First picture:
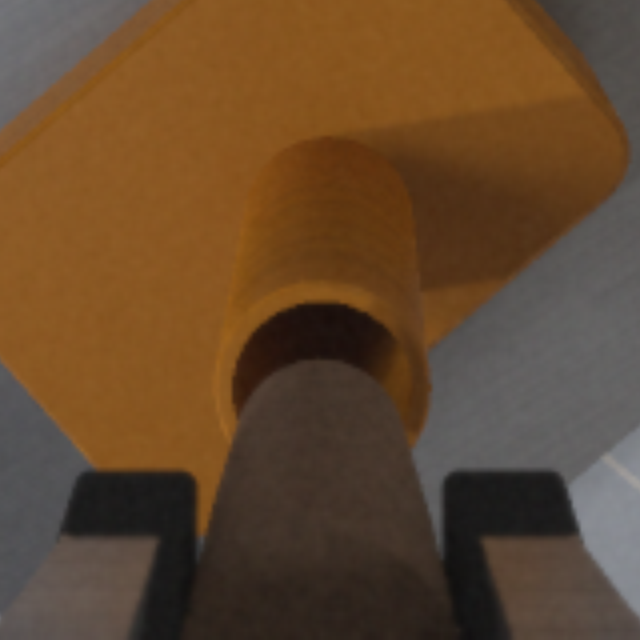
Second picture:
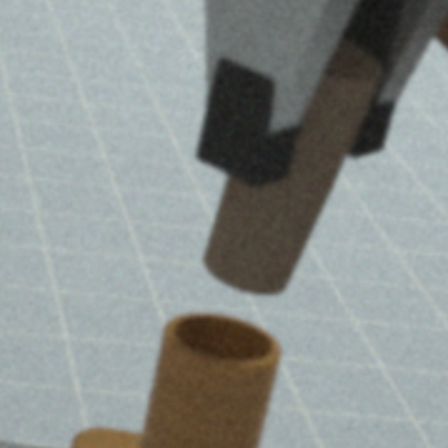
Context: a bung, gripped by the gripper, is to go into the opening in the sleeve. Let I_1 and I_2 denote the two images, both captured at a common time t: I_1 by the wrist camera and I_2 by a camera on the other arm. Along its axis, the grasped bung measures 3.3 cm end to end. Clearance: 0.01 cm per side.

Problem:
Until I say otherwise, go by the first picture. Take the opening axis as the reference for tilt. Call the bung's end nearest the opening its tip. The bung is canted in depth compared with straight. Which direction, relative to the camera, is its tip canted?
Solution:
Away from the camera
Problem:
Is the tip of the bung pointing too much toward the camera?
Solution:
No
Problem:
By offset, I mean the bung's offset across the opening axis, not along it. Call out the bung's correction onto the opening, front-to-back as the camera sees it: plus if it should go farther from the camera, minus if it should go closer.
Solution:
+1.2 mm
